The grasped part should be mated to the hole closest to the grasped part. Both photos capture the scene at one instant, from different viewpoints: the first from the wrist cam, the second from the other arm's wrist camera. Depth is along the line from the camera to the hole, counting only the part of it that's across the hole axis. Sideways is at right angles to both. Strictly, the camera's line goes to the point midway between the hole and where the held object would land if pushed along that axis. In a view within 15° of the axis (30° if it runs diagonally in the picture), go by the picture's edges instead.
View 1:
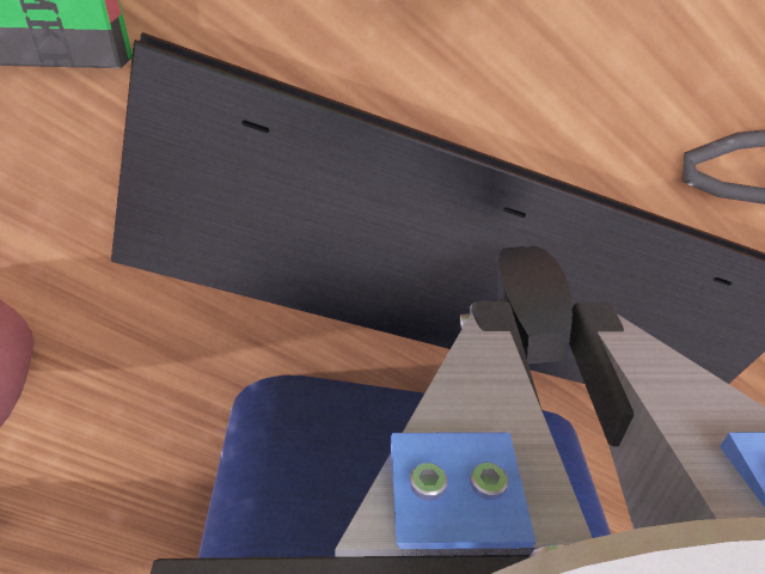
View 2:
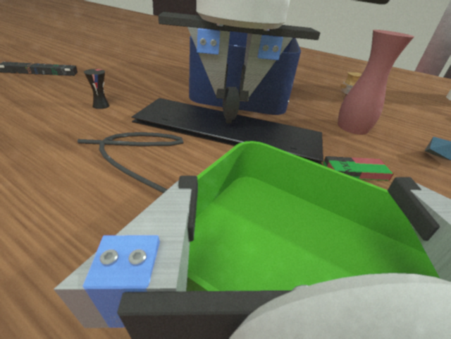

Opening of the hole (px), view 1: (514, 212)
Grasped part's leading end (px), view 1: (513, 249)
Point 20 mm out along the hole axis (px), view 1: (532, 258)
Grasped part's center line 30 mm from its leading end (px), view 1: (542, 332)
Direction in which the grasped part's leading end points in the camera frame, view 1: [-0.02, -0.63, 0.78]
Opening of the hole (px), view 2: (226, 133)
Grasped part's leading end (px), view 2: (228, 122)
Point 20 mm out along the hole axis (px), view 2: (228, 114)
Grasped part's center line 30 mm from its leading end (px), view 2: (232, 93)
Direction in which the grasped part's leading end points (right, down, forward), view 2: [-0.10, 0.81, 0.59]
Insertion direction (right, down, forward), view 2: [-0.10, 0.81, 0.59]
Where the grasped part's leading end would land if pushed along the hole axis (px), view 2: (227, 131)
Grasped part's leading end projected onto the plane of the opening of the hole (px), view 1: (506, 228)
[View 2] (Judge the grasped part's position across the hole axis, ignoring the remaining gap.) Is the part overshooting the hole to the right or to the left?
right
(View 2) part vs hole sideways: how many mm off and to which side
0.8 mm, right
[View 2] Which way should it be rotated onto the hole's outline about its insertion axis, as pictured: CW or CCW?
CW
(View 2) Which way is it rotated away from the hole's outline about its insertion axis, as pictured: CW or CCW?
CCW
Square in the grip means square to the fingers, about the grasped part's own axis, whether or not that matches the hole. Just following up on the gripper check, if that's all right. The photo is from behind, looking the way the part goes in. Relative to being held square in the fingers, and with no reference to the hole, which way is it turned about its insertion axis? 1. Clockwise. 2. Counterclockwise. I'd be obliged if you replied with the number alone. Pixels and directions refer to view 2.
2
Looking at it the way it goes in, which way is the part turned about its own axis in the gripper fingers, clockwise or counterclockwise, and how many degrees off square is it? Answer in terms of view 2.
8° counterclockwise
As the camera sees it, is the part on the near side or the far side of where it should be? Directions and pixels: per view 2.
the far side
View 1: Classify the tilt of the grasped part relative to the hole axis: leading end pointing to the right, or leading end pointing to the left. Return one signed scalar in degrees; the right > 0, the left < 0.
0
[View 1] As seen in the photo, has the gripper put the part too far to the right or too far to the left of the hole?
It has put it too far to the left.
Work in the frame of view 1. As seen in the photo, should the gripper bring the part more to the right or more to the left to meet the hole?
It should bring it more to the right.
